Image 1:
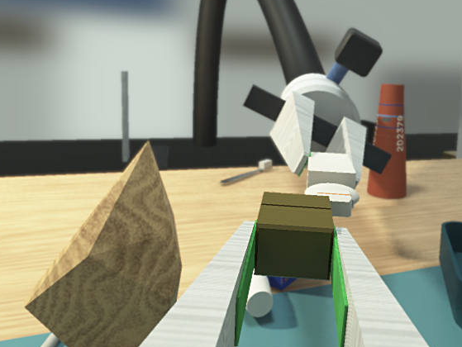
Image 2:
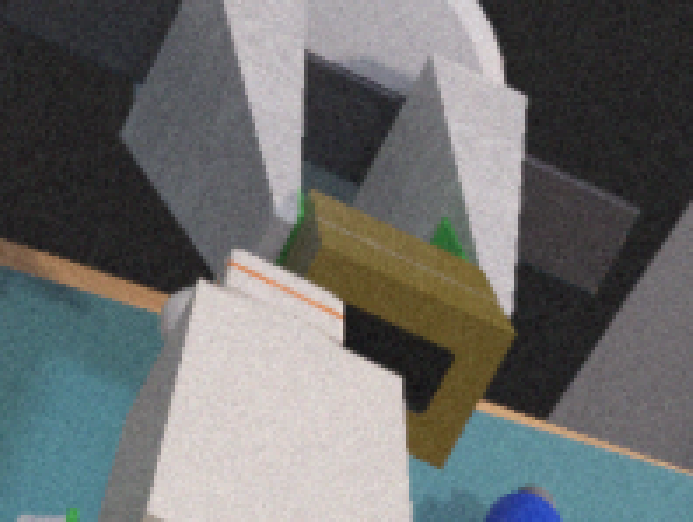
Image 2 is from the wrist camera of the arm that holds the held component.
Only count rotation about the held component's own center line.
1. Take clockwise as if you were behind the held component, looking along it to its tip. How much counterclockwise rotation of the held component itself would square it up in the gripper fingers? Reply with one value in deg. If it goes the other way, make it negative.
24
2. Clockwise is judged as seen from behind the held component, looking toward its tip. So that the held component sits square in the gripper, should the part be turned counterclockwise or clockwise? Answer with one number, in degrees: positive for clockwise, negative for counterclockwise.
-24
